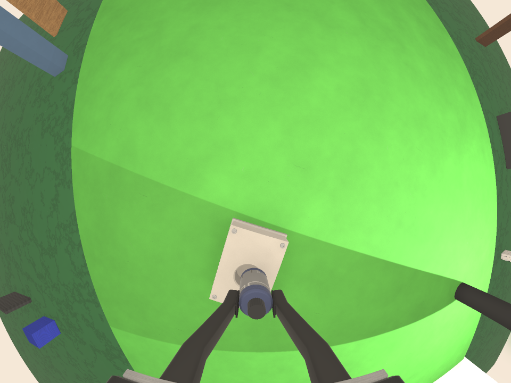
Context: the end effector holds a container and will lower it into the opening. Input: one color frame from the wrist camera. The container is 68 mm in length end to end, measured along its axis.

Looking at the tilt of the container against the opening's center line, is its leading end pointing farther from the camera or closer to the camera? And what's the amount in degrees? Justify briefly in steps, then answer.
Leading end at (253, 279)
50 mm back along its center line: (255, 301)
If it were straight, that would be at (253, 302)
The difference has a component of 1.1 px closer to the camera
At about 0.96 px/mm, that's 1.1 / 0.96 = 1.1 mm
Its back end leans asin(1.1 / 50) = 1° that way, so its leading end points farther from the camera
Final answer: Farther, 1°

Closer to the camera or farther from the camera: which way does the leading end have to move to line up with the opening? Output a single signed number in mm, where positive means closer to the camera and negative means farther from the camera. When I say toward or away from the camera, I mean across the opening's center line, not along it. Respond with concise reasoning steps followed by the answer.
Leading end at (253, 279), opening at (247, 277)
Gap along the axis ≈ 8.6 mm
Pushed straight in, it lands at (253, 276)
Its miss has a component of 1.4 px closer to the camera
Scale that way ≈ 0.8 px/mm
Offset = 1.4 / 0.8 = 1.7 mm
Final answer: -1.7

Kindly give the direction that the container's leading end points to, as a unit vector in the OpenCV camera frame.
[-0.05, 0.02, 1.00]

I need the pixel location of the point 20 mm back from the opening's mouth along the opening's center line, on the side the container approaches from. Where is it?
(247, 284)
